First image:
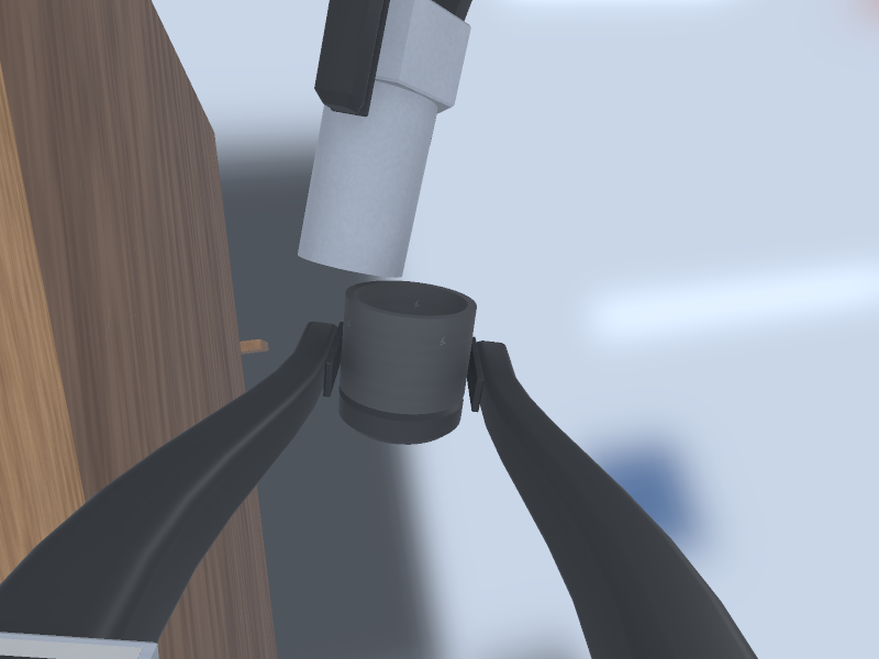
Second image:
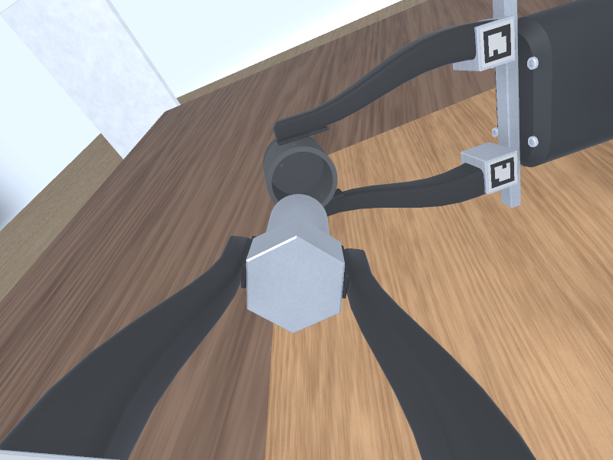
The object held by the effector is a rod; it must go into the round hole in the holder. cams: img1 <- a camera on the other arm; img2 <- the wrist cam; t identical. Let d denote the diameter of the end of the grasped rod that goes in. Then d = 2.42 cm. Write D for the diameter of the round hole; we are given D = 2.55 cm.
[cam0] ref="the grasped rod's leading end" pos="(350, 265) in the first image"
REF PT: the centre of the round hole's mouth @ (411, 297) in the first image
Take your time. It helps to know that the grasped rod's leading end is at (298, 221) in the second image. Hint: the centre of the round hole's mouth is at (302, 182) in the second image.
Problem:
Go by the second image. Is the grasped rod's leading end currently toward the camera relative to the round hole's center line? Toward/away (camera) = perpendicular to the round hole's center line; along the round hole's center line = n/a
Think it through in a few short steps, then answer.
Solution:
The second image: tip at (298, 221), round hole at (302, 182)
The first image: tip at (350, 265), round hole at (411, 297)
Let g be the gap along the axis, d the offset away from the second image's camera, and s the offset to the right in the second image
s ≈ -7.5 mm
In the second image it looks 14.2 mm out along the axis: 0.35 g + 0.94 d + 0.06 s = 14.2
In the first image it looks 6.0 mm out along the axis: 0.96 g - 0.03 d - 0.27 s = 6.0
Solving: g = 4.6 mm, d = 13.9 mm
Final answer: no
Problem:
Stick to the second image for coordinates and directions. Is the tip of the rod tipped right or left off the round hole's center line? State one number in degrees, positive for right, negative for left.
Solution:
+7
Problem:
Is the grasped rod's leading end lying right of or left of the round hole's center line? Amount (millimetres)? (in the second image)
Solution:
7.5 mm left
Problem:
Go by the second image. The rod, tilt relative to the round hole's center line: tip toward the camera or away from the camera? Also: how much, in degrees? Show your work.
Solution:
If it were straight, the rod would be seen about 26° from end-on
It's seen about 20° from end-on
Its rear end leans 26 - 20 = 6° toward the camera, so its tip points away from the camera
Final answer: 6 deg away
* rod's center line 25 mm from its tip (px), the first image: (372, 155)
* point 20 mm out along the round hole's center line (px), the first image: (421, 207)
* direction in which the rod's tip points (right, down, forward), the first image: [-0.22, 0.96, 0.18]
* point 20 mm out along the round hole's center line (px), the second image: (310, 199)
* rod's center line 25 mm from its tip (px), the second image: (297, 246)
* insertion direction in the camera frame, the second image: [-0.16, -0.43, 0.89]
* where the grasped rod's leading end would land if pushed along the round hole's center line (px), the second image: (297, 217)
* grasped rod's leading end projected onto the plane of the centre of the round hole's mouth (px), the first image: (349, 283)
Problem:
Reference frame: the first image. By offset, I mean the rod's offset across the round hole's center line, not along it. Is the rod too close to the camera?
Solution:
No.
